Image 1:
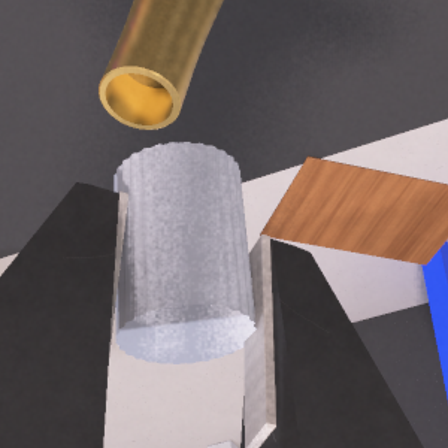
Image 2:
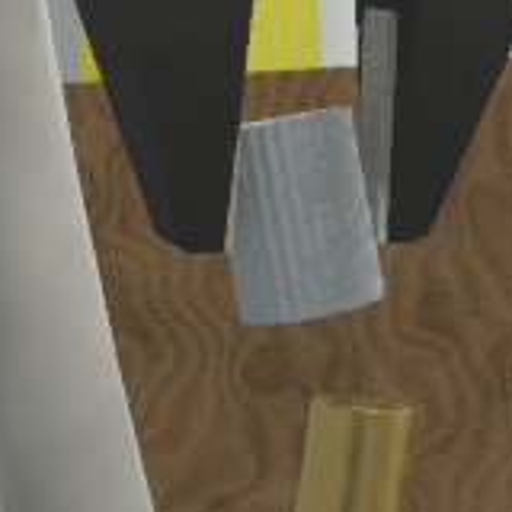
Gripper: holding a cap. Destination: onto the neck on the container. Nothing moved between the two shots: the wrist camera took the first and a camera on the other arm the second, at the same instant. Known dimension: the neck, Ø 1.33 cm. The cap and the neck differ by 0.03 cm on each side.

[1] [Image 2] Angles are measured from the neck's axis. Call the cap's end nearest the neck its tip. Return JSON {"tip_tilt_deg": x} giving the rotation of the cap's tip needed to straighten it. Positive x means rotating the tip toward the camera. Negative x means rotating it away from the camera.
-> {"tip_tilt_deg": 6}
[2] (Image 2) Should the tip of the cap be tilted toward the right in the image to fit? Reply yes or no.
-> no
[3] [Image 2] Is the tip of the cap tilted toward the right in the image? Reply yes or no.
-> yes
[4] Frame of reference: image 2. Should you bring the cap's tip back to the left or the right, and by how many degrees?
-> The left, 18°
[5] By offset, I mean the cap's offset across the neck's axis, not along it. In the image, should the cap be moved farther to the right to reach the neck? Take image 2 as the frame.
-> Yes
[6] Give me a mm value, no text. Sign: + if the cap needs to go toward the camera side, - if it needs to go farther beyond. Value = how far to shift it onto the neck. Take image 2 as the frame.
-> -5.0
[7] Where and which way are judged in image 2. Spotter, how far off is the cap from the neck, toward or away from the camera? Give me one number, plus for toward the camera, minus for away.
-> +5.0 mm
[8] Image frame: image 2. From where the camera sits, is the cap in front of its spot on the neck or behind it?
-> in front
